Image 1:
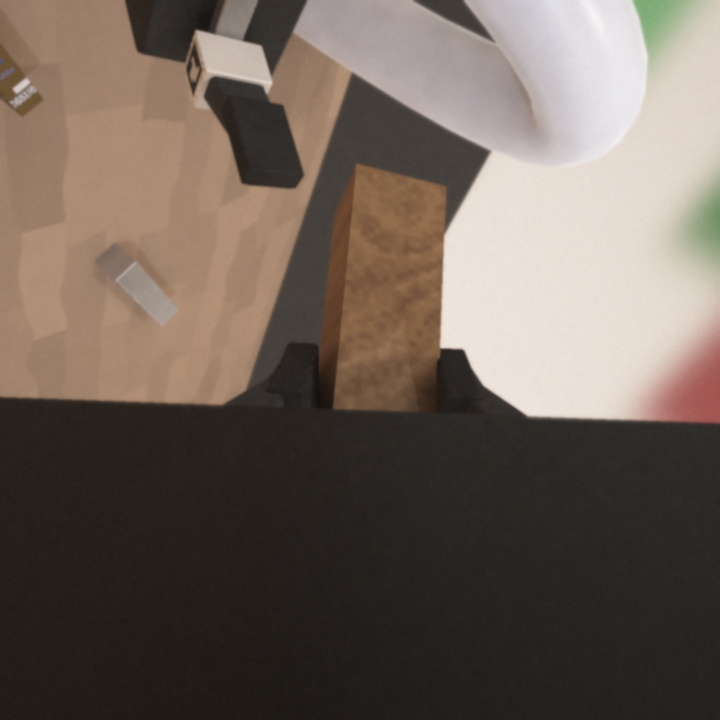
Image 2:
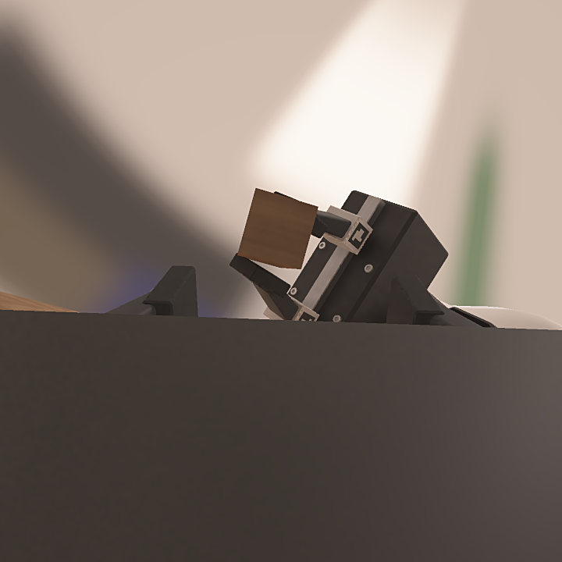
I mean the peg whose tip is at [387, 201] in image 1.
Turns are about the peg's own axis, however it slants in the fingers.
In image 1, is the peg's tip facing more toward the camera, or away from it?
Away
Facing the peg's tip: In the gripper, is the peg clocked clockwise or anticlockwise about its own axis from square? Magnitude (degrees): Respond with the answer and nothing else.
Anticlockwise, 16 degrees
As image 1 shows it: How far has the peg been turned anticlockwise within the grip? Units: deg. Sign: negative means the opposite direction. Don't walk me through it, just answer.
-16
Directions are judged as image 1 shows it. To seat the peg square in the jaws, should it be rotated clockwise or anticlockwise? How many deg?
Anticlockwise, 16 degrees
